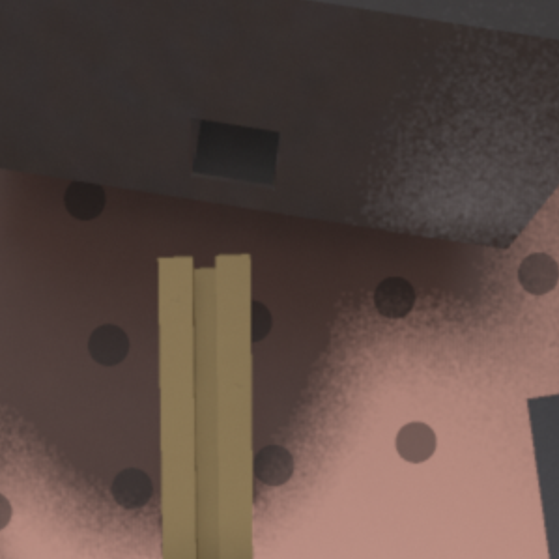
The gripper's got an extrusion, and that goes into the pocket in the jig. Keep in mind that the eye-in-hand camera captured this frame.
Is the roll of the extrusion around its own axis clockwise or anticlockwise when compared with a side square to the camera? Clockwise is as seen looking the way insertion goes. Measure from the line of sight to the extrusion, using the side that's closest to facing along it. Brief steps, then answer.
Across its tip, its midline runs from (164, 279) to (250, 275)
Square to the camera, that would run from (163, 278) to (250, 277)
So it's rolled about 3° anticlockwise
Answer: Anticlockwise
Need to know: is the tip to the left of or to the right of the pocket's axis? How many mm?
Left, 1.3 mm
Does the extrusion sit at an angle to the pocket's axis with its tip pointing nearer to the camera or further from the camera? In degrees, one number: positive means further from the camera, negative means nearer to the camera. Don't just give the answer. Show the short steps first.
If it were straight, the extrusion would be seen about 66° from end-on
It's seen about 65° from end-on
Its back end leans 66 - 65 = 1° nearer to the camera, so its tip points further from the camera
Answer: 1
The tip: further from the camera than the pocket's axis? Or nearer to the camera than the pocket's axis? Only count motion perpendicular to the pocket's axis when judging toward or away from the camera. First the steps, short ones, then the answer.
Tip at (207, 277), pocket at (233, 155)
Gap along the axis ≈ 26.8 mm
Pushed straight in, it lands at (231, 120)
Its miss has a component of 33.6 px nearer to the camera
Scale that way ≈ 3.65 px/mm
Offset = 33.6 / 3.65 = 9.2 mm
Answer: Nearer
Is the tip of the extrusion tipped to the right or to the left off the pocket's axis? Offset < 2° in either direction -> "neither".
Left
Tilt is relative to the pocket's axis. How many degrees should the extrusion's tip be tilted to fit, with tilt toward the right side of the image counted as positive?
10°
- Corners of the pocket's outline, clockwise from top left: (189, 119), (279, 133), (272, 187), (192, 174)
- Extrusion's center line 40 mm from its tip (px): (209, 509)
